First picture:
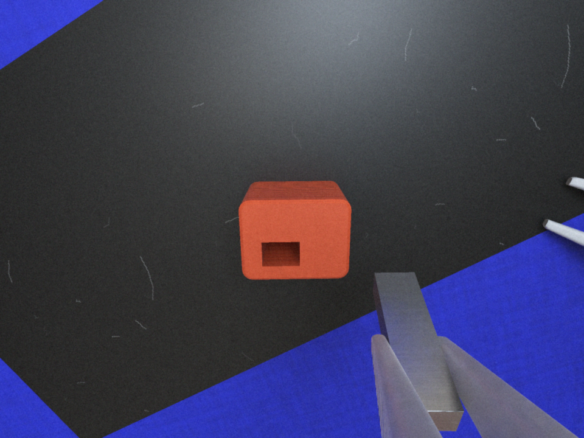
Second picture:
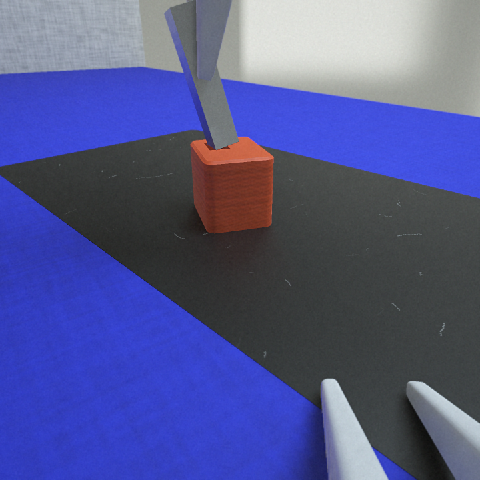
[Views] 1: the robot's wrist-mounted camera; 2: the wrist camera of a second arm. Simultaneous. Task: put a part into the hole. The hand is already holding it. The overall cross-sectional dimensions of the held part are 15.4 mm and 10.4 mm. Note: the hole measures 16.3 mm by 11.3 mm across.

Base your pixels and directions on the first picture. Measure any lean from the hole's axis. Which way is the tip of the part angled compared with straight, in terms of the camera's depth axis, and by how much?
Toward the camera, 14°
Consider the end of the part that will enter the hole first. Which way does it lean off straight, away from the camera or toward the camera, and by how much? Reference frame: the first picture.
Toward the camera, 14°
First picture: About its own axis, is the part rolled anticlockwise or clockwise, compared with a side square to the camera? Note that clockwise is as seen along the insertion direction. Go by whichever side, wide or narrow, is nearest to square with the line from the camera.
clockwise
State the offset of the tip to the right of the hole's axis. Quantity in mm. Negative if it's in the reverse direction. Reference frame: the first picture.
+41
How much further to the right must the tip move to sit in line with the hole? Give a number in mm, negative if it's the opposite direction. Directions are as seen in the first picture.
-41
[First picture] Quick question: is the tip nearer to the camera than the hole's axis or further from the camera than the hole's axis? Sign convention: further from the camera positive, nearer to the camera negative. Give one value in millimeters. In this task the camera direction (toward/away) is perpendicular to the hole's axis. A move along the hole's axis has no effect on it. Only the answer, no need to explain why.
+19
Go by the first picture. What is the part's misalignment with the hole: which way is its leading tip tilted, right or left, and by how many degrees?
Right, 8 degrees
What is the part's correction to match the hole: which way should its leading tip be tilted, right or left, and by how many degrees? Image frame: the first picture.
Left, 8 degrees
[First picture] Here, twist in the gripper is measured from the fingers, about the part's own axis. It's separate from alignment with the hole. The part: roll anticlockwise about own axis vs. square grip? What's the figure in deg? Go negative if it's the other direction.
+2
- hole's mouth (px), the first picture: (280, 254)
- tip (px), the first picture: (393, 282)
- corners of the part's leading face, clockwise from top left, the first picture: (374, 272), (414, 272), (411, 291), (372, 291)
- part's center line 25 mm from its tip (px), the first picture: (407, 334)
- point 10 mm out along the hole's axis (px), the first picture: (280, 264)
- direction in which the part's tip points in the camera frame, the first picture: [0.05, -0.54, 0.84]
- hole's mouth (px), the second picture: (216, 145)
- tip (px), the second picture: (222, 143)
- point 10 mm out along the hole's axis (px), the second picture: (216, 127)
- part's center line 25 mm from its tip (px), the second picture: (204, 83)
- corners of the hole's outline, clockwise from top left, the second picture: (203, 143), (223, 141), (230, 148), (209, 150)
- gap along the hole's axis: 13 mm
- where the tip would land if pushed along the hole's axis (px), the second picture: (223, 171)
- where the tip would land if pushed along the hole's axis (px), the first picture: (384, 268)
